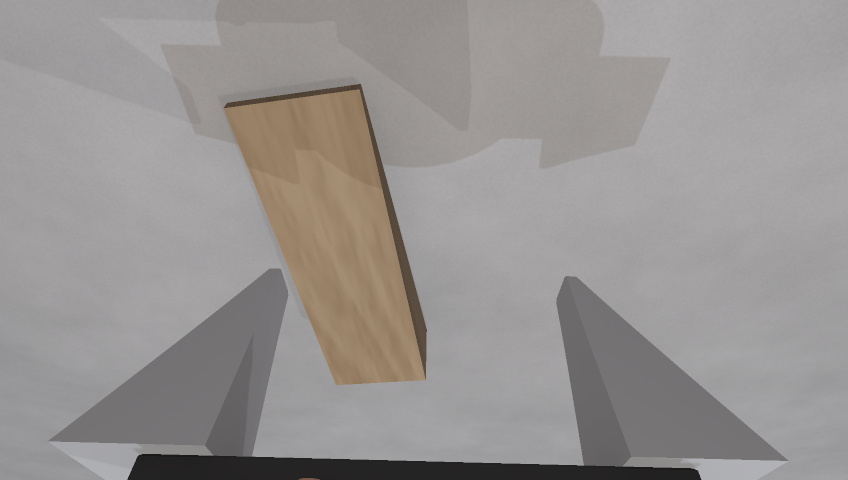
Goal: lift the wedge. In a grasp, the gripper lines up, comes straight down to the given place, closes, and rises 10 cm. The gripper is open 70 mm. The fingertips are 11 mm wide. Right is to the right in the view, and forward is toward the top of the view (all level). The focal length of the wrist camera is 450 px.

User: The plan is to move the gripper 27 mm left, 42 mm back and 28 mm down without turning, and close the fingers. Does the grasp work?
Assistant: Yes

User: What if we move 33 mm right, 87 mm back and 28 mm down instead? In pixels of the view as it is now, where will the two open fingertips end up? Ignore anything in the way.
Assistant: (419, 359) and (580, 363)

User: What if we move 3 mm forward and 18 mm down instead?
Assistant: (297, 222) and (550, 228)

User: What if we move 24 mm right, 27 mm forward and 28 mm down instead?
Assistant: (382, 128) and (658, 135)

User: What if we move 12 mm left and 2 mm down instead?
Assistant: (241, 275) and (513, 282)

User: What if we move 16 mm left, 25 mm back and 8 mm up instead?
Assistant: (240, 357) and (489, 363)
